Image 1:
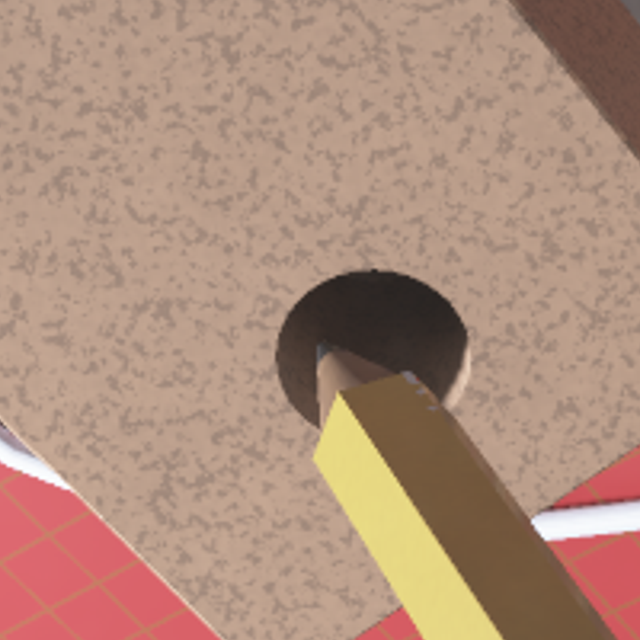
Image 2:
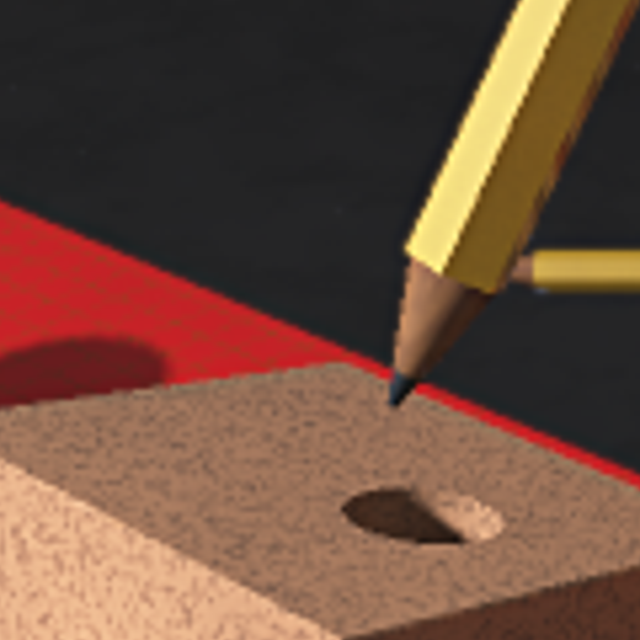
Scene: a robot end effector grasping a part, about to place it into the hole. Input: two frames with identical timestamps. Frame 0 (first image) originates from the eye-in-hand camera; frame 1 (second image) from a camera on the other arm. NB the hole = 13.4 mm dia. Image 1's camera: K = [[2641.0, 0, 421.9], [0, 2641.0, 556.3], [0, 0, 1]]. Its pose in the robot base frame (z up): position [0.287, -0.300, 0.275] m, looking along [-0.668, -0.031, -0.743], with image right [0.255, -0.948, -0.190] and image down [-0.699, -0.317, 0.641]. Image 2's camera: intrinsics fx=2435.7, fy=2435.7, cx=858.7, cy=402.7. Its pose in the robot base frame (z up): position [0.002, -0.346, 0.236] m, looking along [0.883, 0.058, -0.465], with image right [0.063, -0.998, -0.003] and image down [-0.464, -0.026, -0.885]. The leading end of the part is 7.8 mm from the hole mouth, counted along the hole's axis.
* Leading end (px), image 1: (323, 347)
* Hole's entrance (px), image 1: (373, 358)
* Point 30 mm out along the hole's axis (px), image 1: (372, 591)
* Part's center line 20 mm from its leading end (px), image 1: (420, 491)
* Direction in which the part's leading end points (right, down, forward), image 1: [-0.32, -0.49, 0.81]
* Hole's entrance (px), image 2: (423, 515)
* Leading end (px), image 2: (392, 406)
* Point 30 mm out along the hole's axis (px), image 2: (465, 164)
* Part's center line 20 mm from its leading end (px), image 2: (491, 192)
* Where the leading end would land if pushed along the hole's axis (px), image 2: (382, 493)
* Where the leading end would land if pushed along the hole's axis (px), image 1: (325, 295)
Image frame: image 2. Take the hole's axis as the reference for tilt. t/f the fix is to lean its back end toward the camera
true
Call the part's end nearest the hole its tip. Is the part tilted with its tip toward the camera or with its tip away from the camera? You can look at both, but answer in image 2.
It's tilted 2.1° with its tip toward the camera.
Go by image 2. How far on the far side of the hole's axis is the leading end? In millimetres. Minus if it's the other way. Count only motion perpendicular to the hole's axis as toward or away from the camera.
+4.5
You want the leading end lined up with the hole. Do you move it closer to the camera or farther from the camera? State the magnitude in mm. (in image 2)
4.5 mm closer
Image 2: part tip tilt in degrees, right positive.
-17.5
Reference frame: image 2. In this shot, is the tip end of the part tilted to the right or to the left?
It's tilted to the left.
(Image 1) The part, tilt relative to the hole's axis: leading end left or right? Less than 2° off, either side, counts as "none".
Left
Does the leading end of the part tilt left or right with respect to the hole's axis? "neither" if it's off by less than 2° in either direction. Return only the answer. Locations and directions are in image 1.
Left
